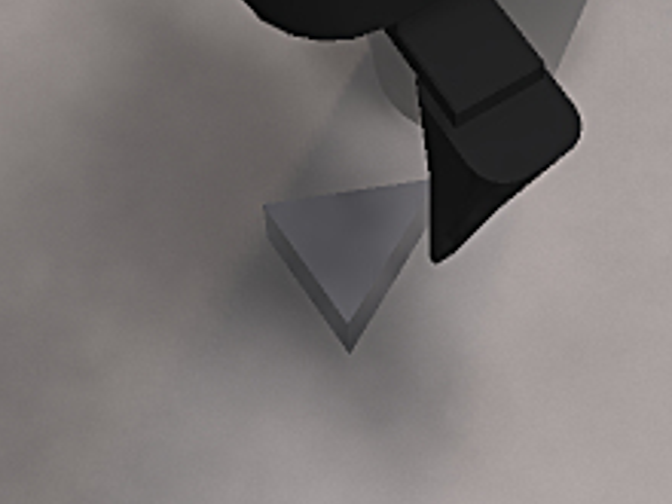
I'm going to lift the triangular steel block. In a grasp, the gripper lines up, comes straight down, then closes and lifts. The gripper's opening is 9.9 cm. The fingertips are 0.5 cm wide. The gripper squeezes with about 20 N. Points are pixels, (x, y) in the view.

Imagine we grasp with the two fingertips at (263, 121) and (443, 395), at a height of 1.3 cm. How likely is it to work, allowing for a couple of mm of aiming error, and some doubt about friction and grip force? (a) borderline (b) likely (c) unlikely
b
